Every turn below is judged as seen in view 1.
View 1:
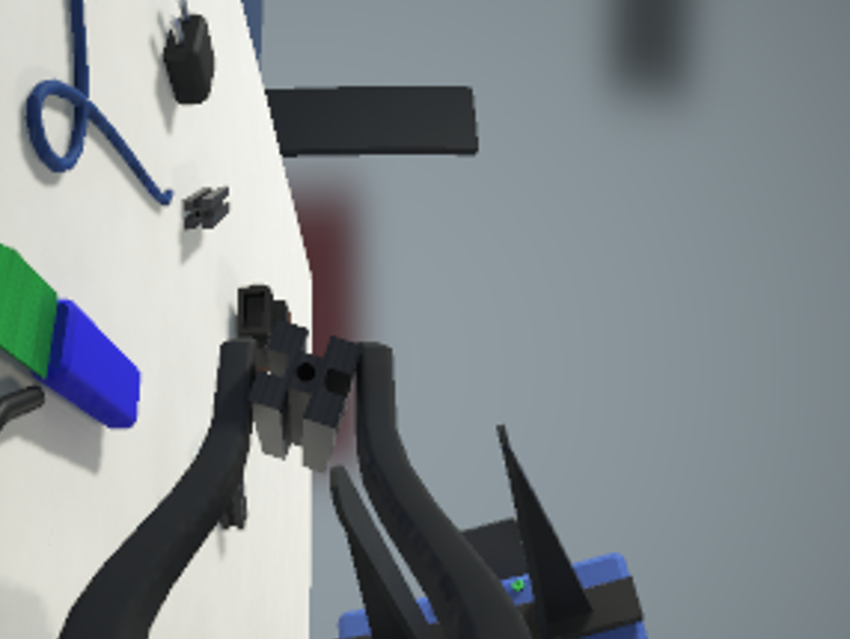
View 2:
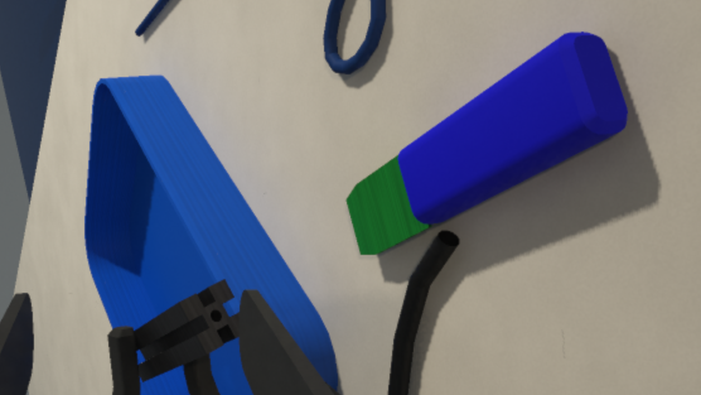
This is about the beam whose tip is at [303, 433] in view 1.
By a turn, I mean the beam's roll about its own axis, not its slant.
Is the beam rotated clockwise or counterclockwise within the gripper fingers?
clockwise
